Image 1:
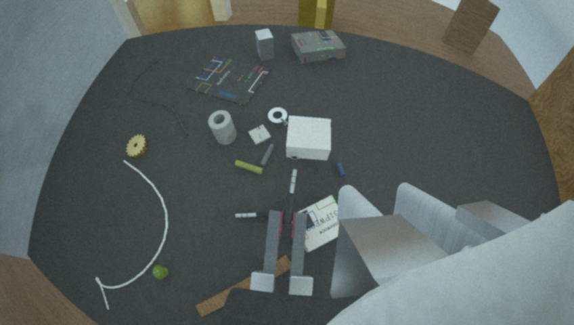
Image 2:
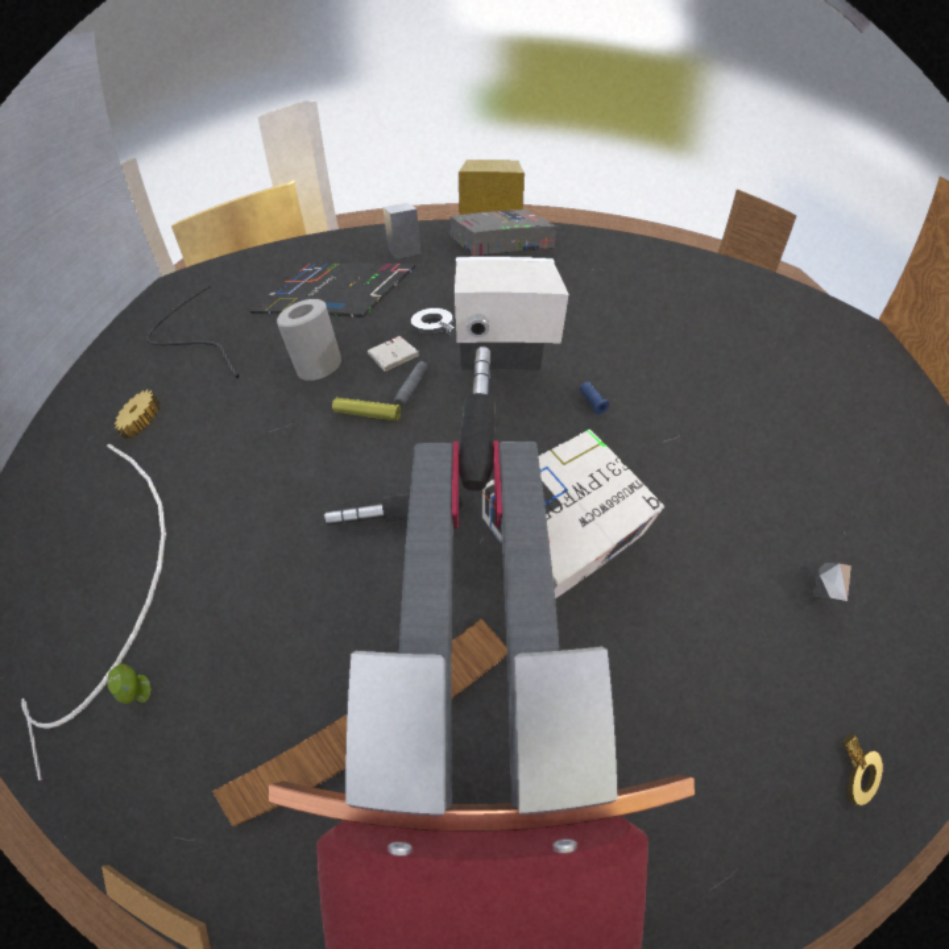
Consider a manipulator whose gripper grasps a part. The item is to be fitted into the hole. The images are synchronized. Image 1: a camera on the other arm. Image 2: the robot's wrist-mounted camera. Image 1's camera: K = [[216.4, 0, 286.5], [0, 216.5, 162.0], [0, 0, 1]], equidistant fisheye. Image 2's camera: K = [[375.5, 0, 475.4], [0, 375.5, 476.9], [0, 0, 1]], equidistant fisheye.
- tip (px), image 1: (295, 169)
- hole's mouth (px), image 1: (294, 157)
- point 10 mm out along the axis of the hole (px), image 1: (293, 165)
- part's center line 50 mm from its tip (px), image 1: (288, 211)
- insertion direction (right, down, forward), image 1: [0.09, -0.91, 0.41]
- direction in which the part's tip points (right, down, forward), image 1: [0.16, -0.94, 0.30]
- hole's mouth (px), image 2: (478, 328)
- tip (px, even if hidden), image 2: (483, 351)
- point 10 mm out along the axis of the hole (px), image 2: (478, 340)
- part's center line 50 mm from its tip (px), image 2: (476, 446)
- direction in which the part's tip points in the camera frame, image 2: [0.06, -0.88, 0.47]
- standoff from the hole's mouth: 14 mm
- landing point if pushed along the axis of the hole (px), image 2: (482, 333)
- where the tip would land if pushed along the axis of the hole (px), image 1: (296, 158)
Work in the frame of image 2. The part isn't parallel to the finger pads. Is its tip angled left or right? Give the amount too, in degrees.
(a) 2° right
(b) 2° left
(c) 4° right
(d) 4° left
c
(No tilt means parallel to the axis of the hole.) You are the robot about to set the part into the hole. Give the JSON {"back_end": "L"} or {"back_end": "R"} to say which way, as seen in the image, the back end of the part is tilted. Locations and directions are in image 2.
{"back_end": "L"}
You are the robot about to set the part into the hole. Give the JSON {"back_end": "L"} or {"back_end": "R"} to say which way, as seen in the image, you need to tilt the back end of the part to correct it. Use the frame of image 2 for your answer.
{"back_end": "R"}
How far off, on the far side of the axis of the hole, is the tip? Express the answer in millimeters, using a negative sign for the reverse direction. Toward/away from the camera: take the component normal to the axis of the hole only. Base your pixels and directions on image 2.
3
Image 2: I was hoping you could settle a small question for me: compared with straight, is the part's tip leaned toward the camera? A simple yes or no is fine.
Yes
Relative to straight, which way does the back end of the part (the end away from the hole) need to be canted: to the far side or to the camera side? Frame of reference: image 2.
Camera side
